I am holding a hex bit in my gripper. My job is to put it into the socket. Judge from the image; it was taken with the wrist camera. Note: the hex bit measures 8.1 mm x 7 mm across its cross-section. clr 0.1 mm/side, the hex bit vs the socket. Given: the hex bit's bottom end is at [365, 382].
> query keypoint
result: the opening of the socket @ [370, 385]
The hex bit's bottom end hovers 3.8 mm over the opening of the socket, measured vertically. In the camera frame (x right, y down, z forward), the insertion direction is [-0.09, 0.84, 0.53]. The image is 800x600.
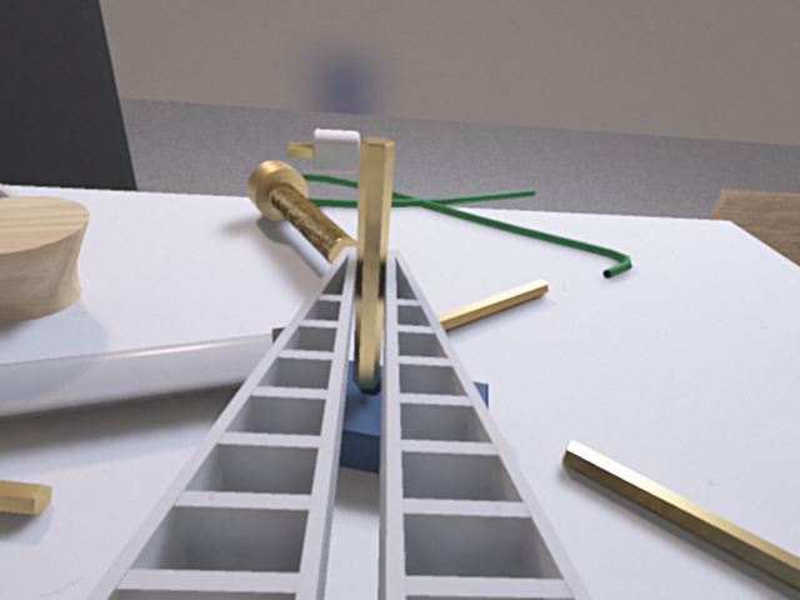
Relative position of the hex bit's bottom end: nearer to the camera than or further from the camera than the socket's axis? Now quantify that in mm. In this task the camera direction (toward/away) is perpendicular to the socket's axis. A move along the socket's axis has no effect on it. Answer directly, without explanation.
2.7 mm nearer

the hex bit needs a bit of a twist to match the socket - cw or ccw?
cw

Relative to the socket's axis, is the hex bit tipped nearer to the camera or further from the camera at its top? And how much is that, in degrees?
1 degree further

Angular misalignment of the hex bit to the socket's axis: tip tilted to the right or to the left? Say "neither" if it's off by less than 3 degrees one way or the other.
neither

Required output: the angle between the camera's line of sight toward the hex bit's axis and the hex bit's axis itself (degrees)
49

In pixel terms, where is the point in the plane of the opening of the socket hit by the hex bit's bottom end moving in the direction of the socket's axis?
[365, 391]

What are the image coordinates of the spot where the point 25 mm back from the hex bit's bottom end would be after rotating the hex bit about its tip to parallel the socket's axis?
[370, 313]
